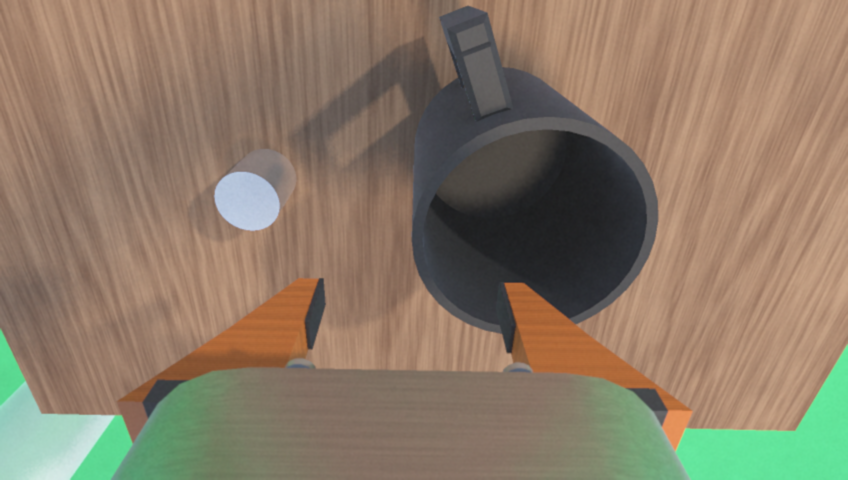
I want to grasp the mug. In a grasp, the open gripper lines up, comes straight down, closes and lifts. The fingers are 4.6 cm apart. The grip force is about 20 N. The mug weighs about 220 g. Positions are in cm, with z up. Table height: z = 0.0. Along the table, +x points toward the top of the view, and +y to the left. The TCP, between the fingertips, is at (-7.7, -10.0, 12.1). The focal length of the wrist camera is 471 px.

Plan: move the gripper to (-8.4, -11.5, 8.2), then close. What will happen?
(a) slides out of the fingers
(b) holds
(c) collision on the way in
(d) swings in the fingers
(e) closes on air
b

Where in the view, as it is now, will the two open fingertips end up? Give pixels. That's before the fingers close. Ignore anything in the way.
(390, 243) and (522, 247)

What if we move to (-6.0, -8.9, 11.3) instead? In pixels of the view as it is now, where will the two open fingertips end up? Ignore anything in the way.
(282, 220) and (456, 224)

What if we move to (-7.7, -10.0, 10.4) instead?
(334, 259) and (489, 262)

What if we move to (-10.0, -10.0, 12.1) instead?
(332, 357) and (491, 360)

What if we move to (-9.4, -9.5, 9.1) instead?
(329, 283) and (464, 286)
